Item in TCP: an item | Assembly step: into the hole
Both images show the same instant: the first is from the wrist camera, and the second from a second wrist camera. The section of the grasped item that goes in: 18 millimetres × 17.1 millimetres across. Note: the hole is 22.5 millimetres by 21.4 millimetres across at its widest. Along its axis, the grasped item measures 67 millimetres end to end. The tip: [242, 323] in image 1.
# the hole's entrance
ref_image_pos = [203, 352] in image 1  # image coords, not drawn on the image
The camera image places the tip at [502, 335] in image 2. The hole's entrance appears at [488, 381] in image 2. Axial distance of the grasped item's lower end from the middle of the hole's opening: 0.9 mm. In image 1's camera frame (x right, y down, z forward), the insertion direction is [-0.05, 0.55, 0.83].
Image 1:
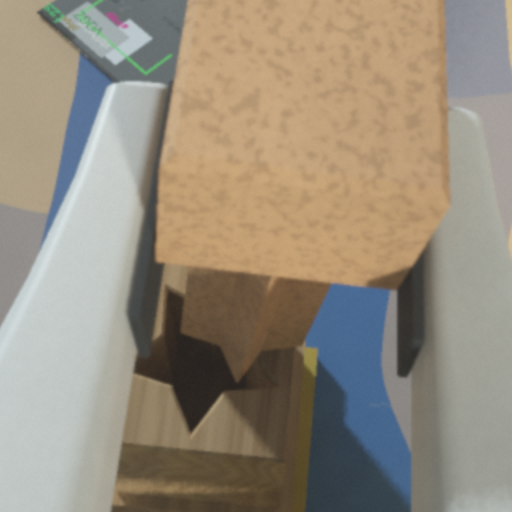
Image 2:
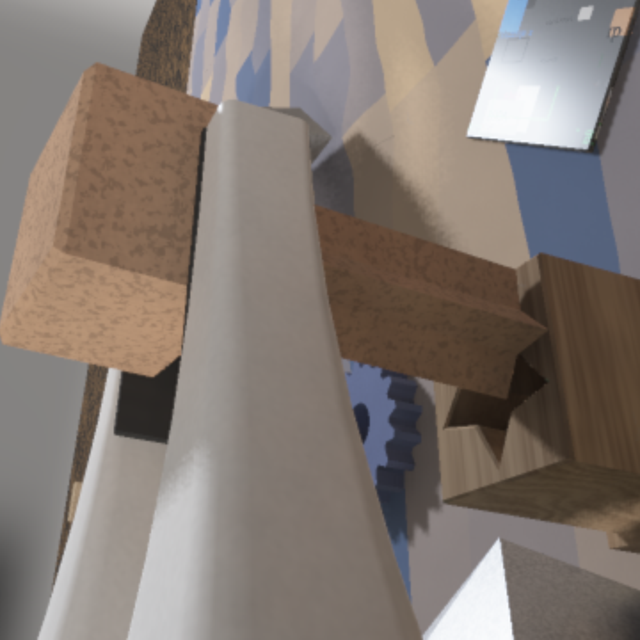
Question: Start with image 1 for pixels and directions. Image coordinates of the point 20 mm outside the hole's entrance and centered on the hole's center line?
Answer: [197, 298]
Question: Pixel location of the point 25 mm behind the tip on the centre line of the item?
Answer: [262, 255]
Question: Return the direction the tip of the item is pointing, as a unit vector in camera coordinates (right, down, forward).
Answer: [-0.15, 0.52, 0.84]
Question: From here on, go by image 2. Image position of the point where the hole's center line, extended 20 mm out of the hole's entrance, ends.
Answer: [363, 353]
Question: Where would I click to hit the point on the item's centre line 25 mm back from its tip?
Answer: [352, 293]
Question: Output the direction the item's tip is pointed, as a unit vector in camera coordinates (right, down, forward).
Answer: [0.90, 0.27, 0.35]
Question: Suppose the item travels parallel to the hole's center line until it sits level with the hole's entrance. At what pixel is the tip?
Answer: [507, 337]
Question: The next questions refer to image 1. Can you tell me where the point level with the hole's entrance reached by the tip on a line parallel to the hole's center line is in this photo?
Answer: [242, 325]
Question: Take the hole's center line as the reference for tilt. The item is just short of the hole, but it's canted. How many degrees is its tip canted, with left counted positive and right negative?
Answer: +6°
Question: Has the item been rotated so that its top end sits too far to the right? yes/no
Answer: yes
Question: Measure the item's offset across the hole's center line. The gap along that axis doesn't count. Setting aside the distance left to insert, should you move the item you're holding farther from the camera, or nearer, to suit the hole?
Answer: Nearer
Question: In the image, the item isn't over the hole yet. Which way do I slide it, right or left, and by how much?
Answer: Left, 6.1 mm
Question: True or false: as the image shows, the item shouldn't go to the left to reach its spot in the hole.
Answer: False
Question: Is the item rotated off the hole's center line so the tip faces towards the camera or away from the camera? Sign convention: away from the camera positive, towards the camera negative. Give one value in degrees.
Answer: 2
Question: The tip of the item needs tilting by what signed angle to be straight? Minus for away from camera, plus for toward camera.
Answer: +2°
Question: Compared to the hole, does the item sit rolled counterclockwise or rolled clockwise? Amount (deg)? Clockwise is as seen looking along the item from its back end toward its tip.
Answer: 1° counterclockwise
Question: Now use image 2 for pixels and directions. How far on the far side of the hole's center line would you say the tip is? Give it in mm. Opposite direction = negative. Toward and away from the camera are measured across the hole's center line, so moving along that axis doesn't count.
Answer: -2.5
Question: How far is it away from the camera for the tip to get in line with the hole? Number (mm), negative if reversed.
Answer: 2.5
